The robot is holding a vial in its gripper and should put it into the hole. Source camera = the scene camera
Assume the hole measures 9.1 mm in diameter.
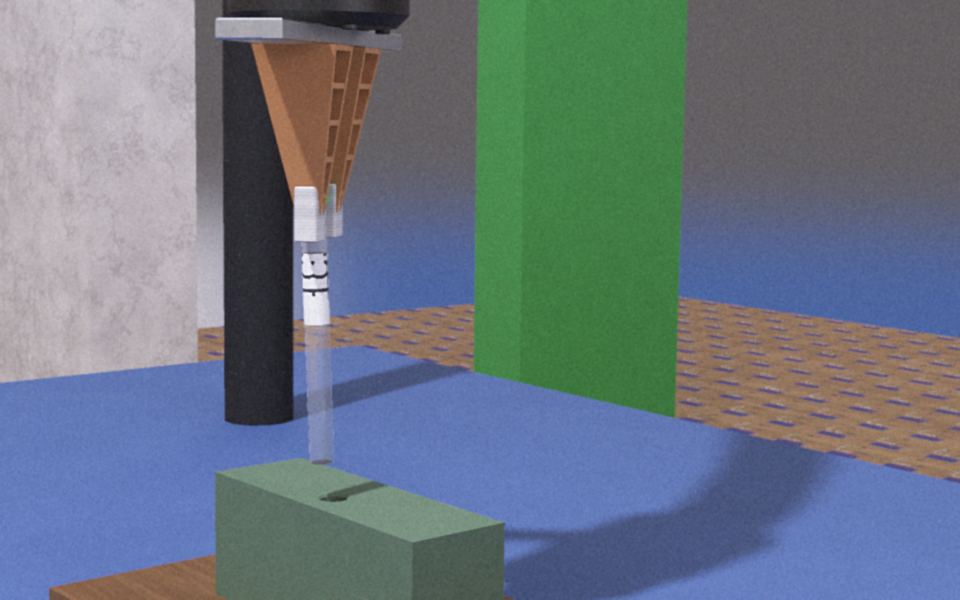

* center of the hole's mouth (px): [333, 497]
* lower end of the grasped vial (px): [322, 461]
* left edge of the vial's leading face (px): [310, 462]
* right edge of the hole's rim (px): [347, 497]
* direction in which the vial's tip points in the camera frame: [0.02, 0.99, 0.12]
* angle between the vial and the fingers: 2 degrees
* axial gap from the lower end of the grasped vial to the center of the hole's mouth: 12.4 mm
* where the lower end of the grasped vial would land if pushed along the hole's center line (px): [321, 498]
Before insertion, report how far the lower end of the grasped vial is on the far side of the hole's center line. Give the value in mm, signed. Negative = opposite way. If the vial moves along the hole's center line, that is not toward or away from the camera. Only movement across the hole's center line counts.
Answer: -1.2
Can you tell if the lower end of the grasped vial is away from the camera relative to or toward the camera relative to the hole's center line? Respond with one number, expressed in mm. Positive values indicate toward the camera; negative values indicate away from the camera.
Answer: 1.2
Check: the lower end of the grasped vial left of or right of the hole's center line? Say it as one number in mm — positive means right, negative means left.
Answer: -3.8
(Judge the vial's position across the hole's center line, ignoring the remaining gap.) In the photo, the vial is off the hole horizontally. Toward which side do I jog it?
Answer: The right side
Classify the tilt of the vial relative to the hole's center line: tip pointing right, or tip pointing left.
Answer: right
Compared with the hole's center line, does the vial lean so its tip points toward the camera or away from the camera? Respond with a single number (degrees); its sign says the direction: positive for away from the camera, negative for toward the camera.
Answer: 0
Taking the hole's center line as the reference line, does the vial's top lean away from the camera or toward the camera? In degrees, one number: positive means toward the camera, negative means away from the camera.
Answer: 0
